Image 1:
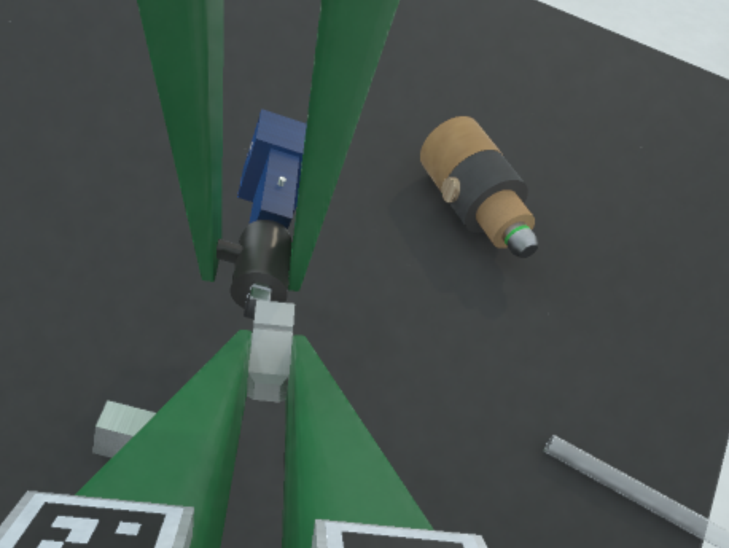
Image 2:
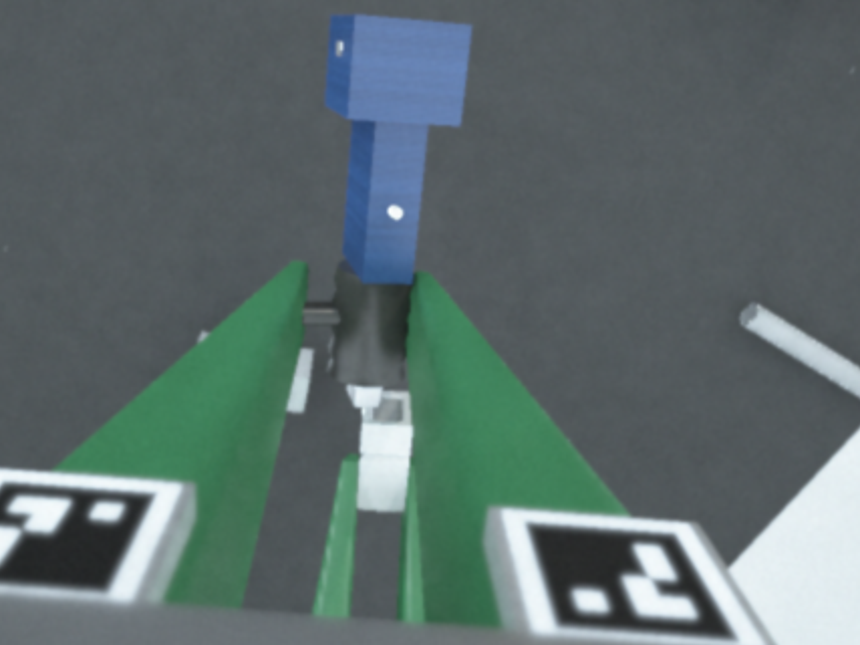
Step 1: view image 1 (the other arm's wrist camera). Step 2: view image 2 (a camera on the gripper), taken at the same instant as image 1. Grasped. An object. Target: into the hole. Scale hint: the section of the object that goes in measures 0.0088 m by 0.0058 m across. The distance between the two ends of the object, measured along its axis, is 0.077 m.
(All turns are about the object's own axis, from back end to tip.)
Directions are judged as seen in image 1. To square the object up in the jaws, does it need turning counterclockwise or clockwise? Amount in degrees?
counterclockwise, 13°
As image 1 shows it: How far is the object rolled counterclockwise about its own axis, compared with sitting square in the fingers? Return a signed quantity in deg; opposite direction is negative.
-13
